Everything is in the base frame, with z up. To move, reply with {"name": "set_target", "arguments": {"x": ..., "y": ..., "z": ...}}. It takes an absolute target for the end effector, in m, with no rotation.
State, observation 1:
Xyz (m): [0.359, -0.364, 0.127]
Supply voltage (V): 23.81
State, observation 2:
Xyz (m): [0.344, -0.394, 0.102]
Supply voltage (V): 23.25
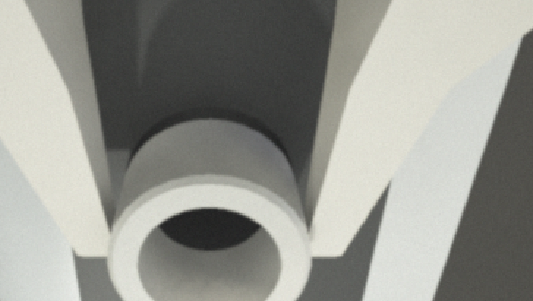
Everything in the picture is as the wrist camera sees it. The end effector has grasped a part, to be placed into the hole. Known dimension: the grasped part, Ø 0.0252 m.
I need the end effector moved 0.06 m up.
{"name": "set_target", "arguments": {"x": 0.344, "y": -0.394, "z": 0.162}}

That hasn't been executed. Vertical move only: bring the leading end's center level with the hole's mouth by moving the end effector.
{"name": "set_target", "arguments": {"x": 0.344, "y": -0.394, "z": 0.098}}
